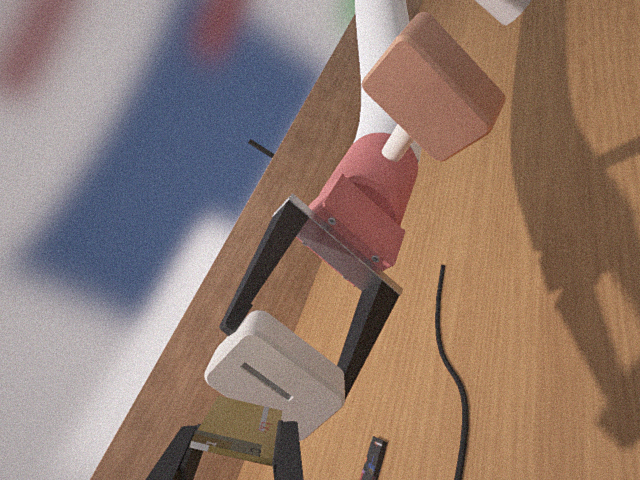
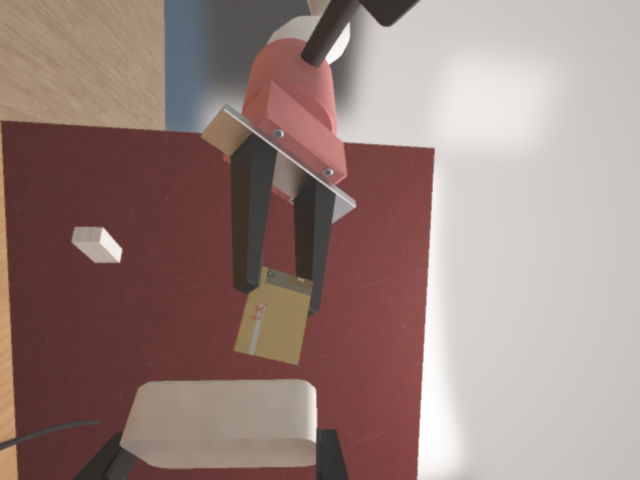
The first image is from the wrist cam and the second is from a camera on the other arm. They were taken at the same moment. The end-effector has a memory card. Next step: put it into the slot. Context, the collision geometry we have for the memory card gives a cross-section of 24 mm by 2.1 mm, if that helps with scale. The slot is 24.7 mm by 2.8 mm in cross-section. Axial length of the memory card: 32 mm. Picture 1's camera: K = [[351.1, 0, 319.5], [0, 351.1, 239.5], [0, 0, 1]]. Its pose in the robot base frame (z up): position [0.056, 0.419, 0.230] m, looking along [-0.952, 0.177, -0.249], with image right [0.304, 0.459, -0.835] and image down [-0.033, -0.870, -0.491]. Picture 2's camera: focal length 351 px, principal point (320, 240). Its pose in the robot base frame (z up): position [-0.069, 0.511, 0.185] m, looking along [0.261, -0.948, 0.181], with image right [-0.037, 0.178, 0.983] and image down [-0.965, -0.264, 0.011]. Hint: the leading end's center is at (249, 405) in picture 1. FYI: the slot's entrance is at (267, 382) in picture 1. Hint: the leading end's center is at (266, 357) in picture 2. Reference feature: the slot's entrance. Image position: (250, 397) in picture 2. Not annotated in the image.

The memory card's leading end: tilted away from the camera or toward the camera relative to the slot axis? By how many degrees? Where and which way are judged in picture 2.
Away, 21°

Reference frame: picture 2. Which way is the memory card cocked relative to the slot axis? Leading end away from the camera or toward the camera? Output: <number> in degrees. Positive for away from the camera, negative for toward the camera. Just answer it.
+21
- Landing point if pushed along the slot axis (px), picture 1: (257, 378)

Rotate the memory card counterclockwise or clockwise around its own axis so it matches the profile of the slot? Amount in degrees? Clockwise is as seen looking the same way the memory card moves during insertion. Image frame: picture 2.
Clockwise, 27°
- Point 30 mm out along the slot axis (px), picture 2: (259, 317)

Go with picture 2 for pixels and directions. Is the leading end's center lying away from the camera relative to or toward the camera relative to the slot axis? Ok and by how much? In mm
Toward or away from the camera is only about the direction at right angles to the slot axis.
Away, 0.6 mm

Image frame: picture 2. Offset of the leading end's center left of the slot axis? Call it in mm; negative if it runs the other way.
-4.1
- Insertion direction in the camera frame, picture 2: [0.01, 0.73, -0.69]
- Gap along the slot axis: 14.2 mm

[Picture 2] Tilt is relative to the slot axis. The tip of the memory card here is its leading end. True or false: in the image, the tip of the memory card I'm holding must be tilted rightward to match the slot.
True

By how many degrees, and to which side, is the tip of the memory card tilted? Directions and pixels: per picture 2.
7° to the left
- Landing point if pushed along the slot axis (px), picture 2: (262, 398)
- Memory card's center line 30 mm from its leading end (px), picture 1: (234, 450)

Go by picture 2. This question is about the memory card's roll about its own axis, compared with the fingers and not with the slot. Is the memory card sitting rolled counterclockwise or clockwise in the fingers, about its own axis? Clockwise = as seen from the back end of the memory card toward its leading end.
Clockwise
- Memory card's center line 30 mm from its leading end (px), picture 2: (284, 278)
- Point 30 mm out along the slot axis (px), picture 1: (250, 447)
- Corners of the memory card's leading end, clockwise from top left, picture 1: (218, 395), (282, 410), (280, 416), (217, 400)

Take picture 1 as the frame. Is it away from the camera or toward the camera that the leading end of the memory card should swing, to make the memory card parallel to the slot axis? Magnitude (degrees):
Toward, 22°

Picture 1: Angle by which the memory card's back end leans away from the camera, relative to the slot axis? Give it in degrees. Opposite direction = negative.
-22
